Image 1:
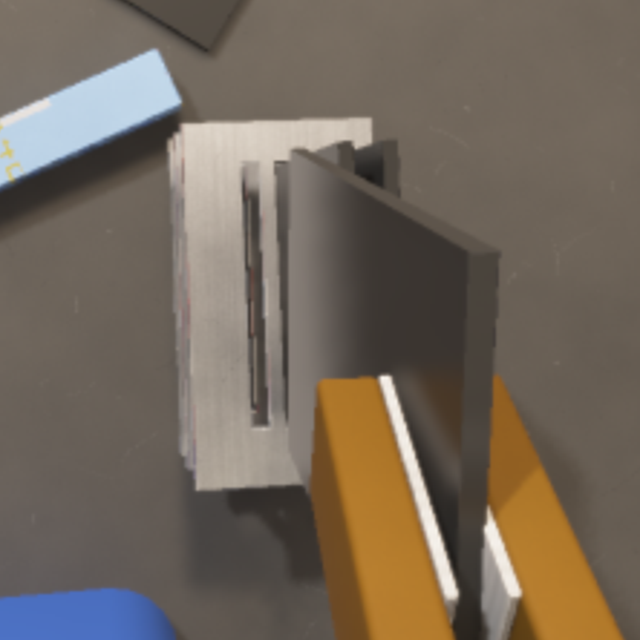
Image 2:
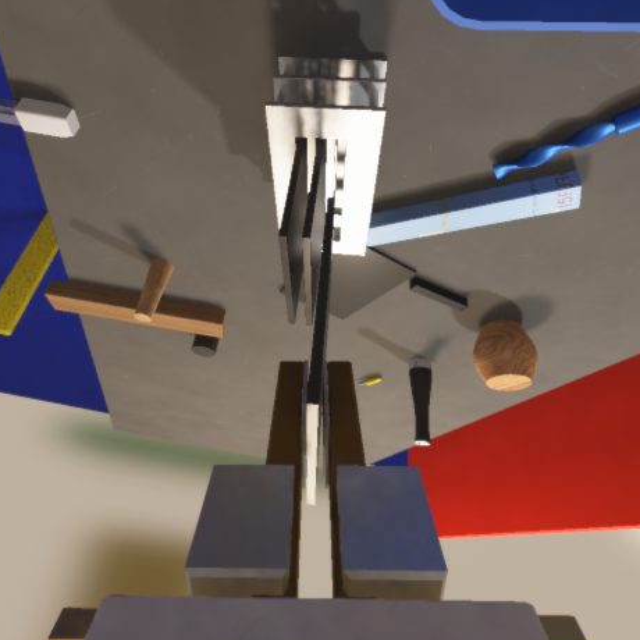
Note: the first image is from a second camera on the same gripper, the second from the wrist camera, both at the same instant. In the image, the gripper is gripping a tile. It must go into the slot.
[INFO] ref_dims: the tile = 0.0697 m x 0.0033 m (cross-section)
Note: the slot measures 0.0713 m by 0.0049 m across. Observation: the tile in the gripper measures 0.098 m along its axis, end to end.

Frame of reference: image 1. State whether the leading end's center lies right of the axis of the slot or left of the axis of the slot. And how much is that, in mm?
right, 1.3 mm
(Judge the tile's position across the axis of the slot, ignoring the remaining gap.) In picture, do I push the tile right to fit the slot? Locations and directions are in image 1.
No
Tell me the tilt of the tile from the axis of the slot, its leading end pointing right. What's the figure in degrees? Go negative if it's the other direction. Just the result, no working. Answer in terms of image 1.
1.1
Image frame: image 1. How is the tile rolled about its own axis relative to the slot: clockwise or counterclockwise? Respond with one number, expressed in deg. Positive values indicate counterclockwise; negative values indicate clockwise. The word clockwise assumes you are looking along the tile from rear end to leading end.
0.0
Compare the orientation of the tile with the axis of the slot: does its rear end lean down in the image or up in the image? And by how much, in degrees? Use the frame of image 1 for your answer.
down, 12.2°
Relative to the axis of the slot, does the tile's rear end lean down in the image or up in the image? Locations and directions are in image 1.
down
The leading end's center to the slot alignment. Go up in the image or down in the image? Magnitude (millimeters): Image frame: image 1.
down, 0.6 mm
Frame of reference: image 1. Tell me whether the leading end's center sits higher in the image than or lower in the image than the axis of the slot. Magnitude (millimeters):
higher, 0.6 mm
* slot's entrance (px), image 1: (256, 295)
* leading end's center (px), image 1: (296, 304)
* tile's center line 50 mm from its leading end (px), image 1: (357, 390)
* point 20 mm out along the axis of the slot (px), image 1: (270, 300)
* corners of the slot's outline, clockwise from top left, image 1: (241, 163), (259, 162), (270, 428), (252, 429)
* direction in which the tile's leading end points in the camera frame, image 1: [-0.06, -0.19, 0.98]
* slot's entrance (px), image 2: (338, 197)
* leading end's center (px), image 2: (328, 260)
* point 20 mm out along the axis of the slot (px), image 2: (335, 225)
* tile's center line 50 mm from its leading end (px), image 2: (321, 342)
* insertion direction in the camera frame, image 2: [0.12, -0.83, 0.55]
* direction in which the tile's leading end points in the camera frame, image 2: [0.09, -0.70, 0.71]
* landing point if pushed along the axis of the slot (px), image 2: (335, 198)
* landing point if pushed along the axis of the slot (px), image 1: (261, 293)
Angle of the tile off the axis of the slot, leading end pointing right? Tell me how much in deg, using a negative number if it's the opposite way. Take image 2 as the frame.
-1.0
